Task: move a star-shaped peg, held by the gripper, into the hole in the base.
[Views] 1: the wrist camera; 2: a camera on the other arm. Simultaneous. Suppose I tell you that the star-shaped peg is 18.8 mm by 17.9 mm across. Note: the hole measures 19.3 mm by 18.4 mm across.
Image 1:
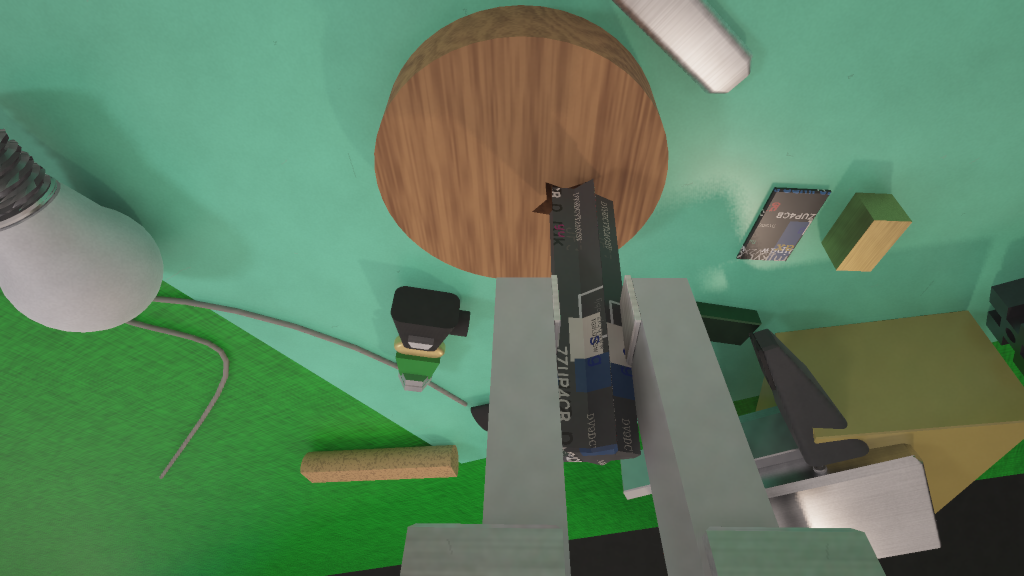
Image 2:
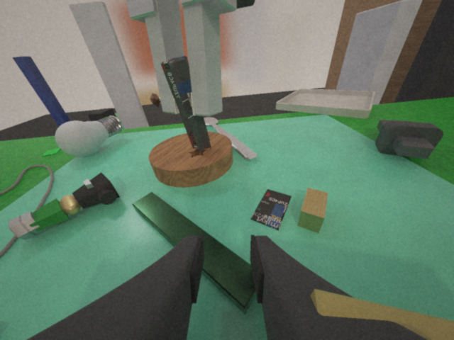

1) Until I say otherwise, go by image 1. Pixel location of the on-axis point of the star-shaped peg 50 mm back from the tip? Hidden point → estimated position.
(589, 360)
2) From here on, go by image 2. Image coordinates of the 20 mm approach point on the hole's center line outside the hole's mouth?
(193, 133)
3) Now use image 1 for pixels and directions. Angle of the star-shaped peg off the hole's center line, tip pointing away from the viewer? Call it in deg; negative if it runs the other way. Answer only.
-10.3
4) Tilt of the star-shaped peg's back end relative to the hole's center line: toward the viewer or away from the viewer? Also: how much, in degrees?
away, 10.3°
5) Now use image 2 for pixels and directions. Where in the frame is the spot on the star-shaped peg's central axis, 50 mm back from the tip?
(185, 93)
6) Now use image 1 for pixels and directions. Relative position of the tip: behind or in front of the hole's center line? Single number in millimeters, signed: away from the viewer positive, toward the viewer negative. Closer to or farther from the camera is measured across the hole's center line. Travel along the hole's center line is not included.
-4.8
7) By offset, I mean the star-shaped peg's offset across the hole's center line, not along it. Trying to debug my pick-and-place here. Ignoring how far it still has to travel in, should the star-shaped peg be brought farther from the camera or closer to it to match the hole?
Farther
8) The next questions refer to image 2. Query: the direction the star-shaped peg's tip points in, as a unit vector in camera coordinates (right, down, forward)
[0.16, 0.71, 0.69]
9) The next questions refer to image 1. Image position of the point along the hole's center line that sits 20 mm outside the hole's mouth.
(567, 250)
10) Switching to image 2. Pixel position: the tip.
(202, 146)
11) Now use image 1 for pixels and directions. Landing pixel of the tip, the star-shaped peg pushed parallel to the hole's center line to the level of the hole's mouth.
(577, 189)
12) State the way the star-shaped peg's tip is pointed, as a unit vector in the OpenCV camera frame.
[0.02, -0.86, 0.51]
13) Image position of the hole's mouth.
(563, 203)
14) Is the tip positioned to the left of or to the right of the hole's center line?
right
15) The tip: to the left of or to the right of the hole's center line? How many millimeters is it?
right, 4.3 mm
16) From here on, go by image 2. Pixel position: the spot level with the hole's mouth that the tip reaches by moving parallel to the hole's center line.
(203, 150)
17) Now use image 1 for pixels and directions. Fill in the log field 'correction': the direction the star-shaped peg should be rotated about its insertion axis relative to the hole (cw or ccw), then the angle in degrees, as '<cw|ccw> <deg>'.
cw 17.7
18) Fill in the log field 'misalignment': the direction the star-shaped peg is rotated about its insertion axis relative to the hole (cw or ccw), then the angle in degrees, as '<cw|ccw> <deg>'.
ccw 17.7
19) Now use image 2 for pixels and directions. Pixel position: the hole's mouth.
(197, 152)
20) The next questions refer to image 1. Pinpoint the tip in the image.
(578, 199)
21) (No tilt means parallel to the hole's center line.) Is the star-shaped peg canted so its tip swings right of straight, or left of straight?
Right
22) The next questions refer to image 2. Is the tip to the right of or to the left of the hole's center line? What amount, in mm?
right, 6.2 mm
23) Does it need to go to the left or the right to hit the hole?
left
